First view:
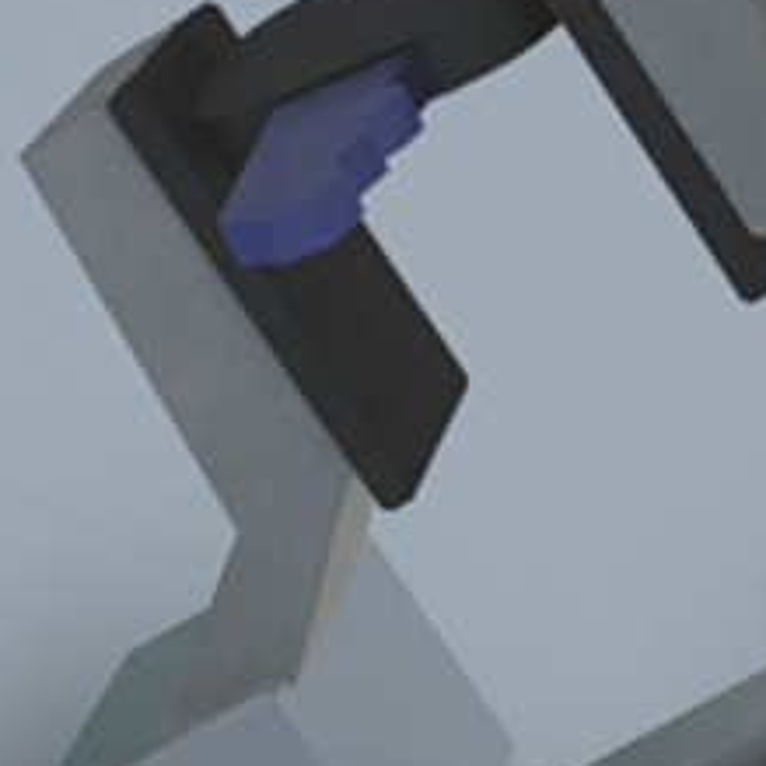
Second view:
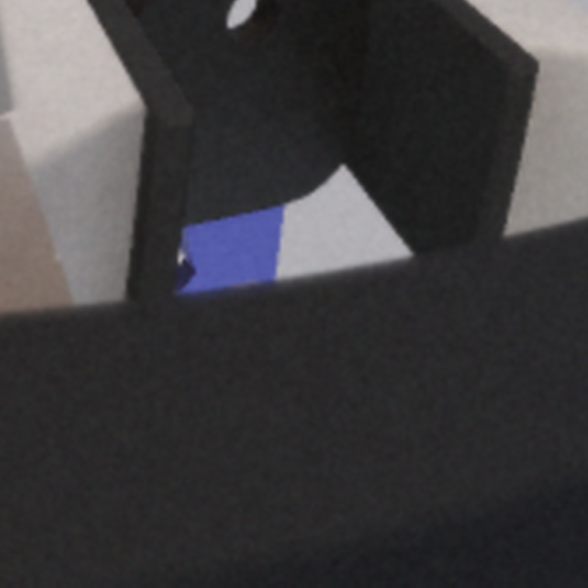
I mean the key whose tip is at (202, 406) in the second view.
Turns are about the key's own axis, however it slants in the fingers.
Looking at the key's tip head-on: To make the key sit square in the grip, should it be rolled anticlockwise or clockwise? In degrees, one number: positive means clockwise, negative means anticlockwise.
-8
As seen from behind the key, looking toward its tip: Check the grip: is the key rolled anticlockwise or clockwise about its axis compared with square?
anticlockwise
